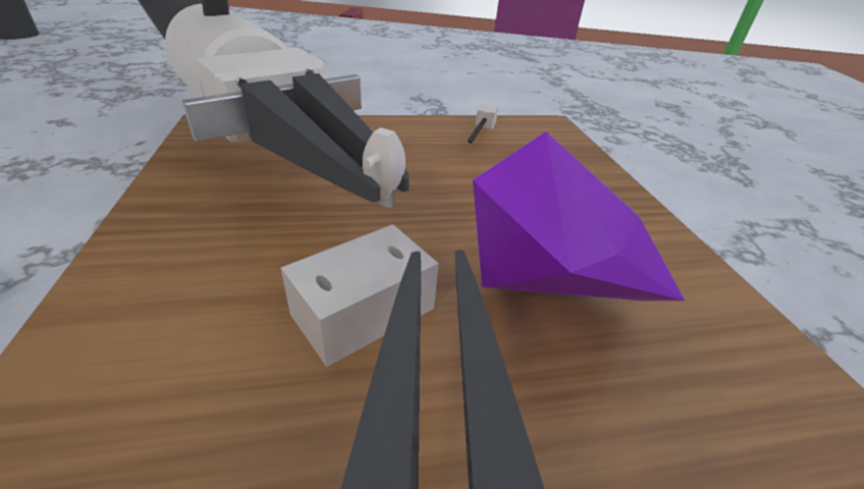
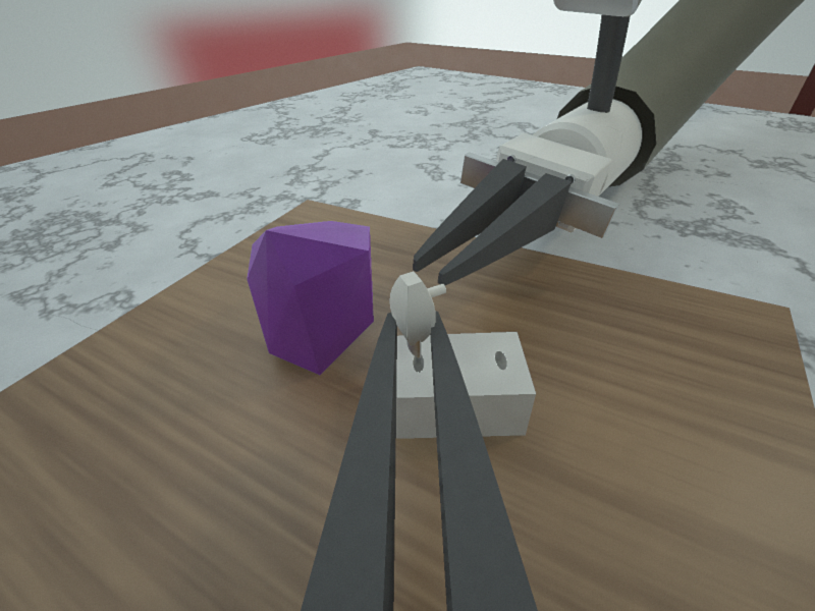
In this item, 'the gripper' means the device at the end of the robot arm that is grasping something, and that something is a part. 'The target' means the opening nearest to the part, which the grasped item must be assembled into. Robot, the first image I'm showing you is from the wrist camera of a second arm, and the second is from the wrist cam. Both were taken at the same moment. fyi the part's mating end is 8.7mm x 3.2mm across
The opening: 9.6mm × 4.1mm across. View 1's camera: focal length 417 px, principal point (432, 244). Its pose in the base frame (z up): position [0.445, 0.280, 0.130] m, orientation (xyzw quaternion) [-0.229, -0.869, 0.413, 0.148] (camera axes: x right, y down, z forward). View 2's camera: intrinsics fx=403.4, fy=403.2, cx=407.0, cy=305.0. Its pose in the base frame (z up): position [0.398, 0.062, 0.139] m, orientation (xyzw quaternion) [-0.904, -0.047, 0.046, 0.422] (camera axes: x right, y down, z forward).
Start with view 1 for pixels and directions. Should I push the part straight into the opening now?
No. Roll the part 25° clockwise, as seen from its back end. Move the part 4.5 mm right and 8.7 mm to the near side. Then slide it straight in.

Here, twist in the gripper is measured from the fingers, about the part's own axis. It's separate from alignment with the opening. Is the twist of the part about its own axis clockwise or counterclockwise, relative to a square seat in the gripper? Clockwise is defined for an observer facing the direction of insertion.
counterclockwise
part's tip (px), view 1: (384, 203)
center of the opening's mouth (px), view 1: (395, 252)
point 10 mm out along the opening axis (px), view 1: (395, 232)
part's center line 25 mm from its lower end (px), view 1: (384, 144)
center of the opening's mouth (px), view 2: (418, 362)
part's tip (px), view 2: (414, 349)
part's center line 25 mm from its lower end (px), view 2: (411, 290)
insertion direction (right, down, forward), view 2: [0.04, 0.77, 0.64]
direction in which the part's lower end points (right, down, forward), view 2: [0.04, 0.77, 0.64]
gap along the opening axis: 17.1 mm
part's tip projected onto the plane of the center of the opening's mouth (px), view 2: (415, 382)
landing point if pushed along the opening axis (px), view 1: (384, 238)
